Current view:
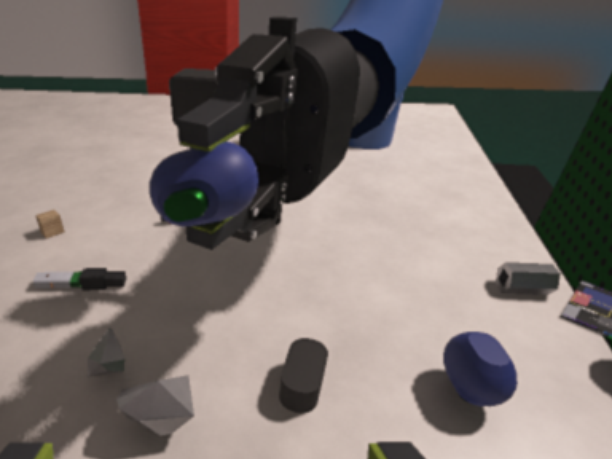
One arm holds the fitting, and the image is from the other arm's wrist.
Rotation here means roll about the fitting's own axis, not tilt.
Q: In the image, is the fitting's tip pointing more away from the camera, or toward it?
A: toward
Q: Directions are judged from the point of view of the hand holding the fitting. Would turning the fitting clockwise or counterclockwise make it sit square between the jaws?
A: counterclockwise
